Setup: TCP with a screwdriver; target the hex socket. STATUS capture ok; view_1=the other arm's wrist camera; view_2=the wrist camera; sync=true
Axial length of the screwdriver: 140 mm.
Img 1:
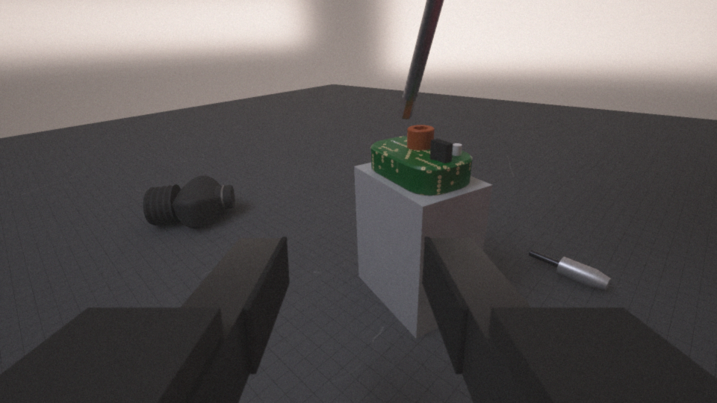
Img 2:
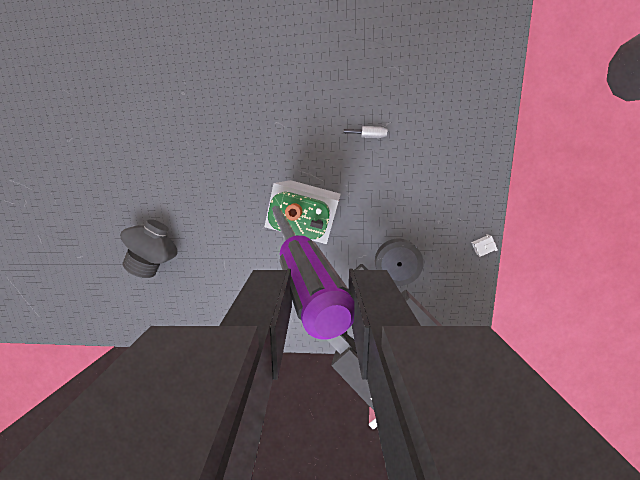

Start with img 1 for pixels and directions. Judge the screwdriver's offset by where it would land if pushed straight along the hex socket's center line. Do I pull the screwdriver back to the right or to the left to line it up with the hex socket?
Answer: right

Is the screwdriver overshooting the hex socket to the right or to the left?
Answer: left

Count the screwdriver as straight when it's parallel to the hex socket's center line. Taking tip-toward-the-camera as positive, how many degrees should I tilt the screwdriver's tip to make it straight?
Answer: 18 degrees

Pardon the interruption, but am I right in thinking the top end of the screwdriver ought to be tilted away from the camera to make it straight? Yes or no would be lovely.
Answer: Yes

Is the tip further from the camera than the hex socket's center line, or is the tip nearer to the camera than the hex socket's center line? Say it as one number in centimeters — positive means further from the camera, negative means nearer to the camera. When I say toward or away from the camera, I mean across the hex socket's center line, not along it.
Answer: 0.96

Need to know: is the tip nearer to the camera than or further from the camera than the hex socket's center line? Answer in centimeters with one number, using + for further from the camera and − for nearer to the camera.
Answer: 0.96

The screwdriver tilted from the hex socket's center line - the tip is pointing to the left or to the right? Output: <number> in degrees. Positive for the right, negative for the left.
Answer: -12
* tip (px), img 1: (404, 116)
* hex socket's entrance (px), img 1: (420, 127)
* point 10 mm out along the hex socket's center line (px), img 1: (421, 105)
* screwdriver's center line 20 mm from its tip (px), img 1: (415, 77)
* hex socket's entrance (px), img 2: (292, 212)
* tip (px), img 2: (276, 209)
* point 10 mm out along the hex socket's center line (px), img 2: (290, 214)
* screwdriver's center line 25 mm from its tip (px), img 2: (280, 218)
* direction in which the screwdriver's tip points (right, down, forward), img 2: [-0.26, -0.34, 0.90]
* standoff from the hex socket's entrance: 0.32 cm
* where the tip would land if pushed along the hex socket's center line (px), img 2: (277, 208)
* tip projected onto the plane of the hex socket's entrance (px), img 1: (404, 123)

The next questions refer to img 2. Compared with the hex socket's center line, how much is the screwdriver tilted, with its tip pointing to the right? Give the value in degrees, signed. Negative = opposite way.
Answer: -21

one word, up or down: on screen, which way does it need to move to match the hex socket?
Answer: down

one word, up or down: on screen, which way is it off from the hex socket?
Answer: up
